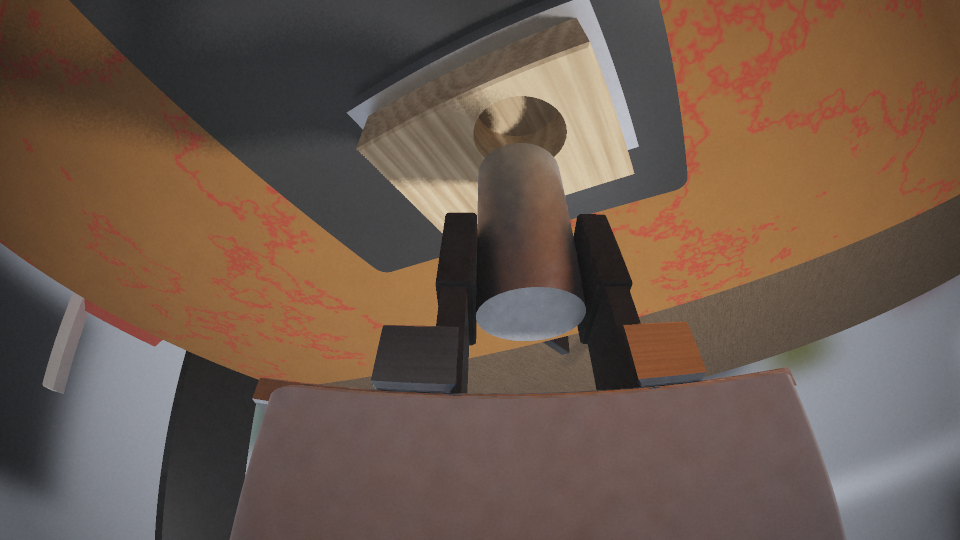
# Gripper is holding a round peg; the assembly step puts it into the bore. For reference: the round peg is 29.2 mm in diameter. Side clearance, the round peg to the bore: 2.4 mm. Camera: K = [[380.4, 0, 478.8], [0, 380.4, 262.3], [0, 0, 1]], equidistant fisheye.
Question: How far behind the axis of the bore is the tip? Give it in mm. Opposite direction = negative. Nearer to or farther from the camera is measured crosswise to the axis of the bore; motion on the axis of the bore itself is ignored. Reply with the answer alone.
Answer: 9
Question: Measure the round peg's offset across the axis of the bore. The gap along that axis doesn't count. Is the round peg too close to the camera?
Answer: No.
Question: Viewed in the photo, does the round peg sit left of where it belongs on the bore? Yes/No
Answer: Yes
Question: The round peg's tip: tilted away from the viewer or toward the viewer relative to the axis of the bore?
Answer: away
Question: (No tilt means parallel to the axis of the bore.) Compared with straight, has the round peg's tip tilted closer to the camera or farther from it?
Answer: Farther from the camera.
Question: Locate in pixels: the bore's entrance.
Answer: (520, 135)
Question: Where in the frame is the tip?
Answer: (519, 176)
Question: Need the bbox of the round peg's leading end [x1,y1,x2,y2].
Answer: [478, 142, 559, 204]
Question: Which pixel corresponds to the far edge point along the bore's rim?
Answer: (523, 169)
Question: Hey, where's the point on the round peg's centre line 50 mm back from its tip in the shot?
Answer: (529, 295)
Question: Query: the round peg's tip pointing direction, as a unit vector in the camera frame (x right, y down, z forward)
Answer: [0.01, -0.80, 0.60]
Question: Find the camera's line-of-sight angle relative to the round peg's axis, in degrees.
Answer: 40°
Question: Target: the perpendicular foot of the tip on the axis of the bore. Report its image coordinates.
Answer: (522, 156)
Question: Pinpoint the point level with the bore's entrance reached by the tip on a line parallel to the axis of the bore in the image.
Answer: (517, 154)
